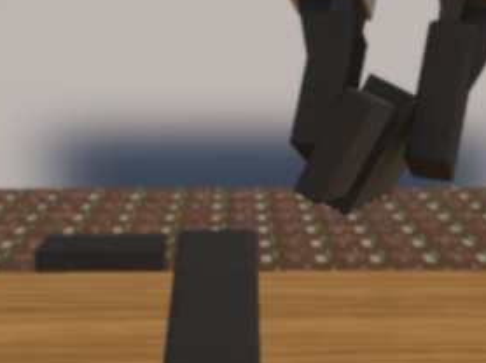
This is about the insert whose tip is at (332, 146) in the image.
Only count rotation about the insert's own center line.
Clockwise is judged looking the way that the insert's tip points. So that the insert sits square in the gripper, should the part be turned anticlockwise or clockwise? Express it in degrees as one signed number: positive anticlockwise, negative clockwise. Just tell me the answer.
-21
